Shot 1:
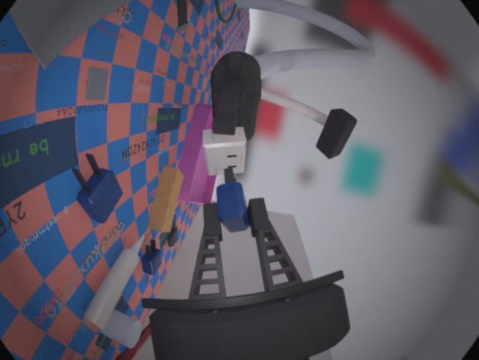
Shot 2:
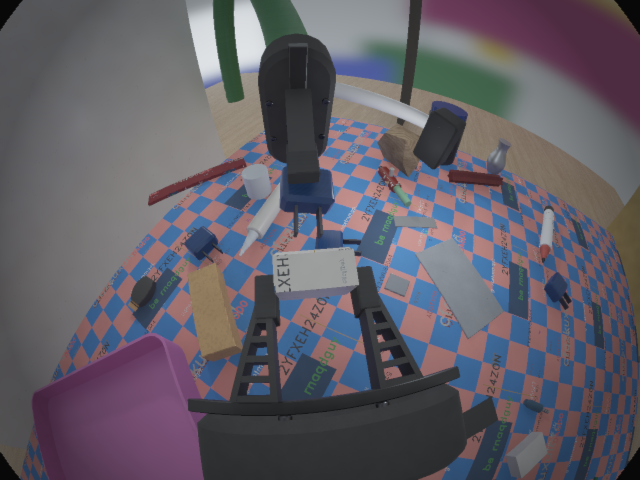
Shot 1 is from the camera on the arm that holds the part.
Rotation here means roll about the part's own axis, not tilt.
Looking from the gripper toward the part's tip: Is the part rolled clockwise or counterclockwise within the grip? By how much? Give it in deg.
counterclockwise, 11°
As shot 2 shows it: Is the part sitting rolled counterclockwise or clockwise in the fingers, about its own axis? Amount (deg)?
clockwise, 11°
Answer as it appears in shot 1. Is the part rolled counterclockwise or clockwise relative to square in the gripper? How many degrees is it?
counterclockwise, 11°
